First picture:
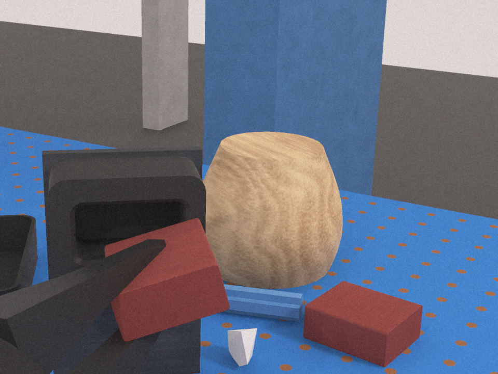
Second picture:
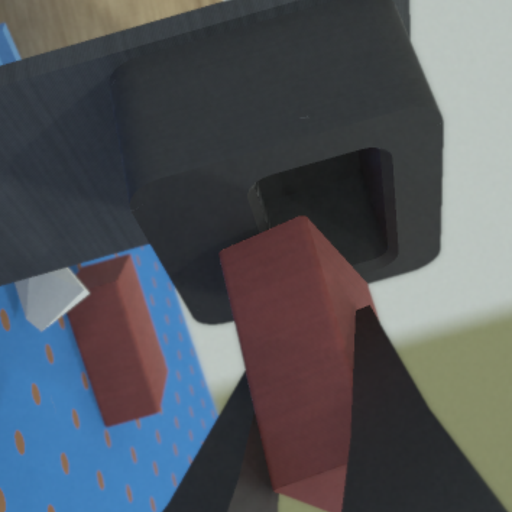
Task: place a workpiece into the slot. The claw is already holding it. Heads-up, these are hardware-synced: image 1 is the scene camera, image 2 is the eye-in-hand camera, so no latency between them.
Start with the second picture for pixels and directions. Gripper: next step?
Turn the workpiece 15° clockwise, as seen from its back end. Shift the workpiece 9 mm to the right and 11 mm nearer to the camera. Then push it straight in.
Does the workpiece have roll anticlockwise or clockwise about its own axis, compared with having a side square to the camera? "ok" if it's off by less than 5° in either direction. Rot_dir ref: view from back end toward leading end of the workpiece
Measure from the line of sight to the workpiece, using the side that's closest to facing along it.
Anticlockwise
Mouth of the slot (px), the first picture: (131,232)
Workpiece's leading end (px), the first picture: (157,251)
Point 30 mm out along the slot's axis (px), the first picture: (136,259)
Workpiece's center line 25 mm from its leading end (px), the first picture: (163,275)
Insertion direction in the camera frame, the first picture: [-0.20, -0.32, 0.93]
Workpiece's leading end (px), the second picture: (298,270)
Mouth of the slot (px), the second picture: (329,227)
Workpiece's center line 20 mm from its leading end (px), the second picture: (320,348)
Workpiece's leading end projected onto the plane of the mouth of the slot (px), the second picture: (296,262)
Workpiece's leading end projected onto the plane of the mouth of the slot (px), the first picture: (157,250)
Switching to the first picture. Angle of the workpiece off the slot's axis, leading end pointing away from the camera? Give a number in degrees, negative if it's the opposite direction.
0
